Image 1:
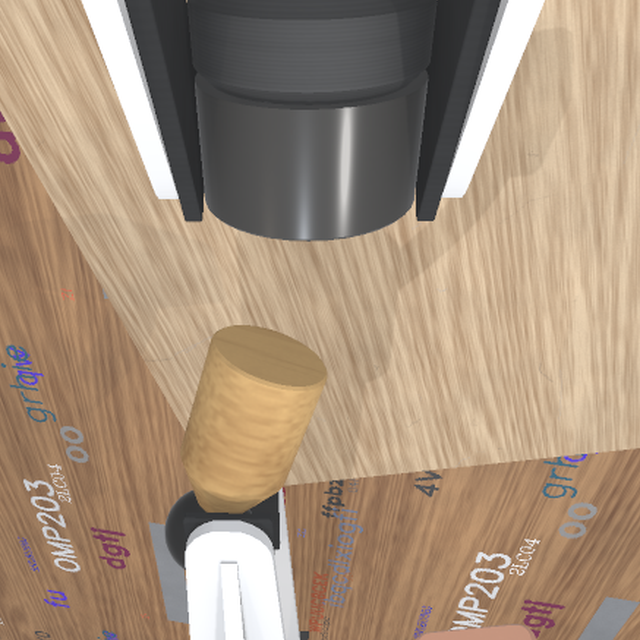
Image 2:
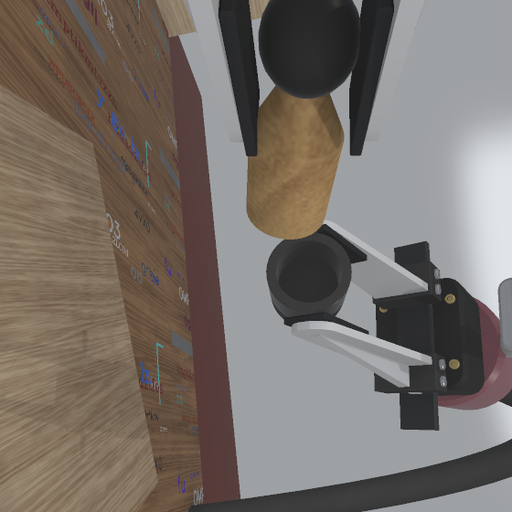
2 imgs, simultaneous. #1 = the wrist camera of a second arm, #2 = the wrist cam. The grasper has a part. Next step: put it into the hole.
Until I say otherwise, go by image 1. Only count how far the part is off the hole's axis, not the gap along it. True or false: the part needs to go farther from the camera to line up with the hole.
False
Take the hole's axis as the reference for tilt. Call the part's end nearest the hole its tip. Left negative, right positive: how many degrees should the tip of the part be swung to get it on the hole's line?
-19°
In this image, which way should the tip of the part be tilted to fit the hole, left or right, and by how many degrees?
Left, 19 degrees
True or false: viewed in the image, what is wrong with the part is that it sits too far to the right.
False
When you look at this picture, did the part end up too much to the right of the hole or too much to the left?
left
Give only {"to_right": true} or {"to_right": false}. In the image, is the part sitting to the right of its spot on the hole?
{"to_right": false}
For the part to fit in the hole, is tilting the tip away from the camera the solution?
No
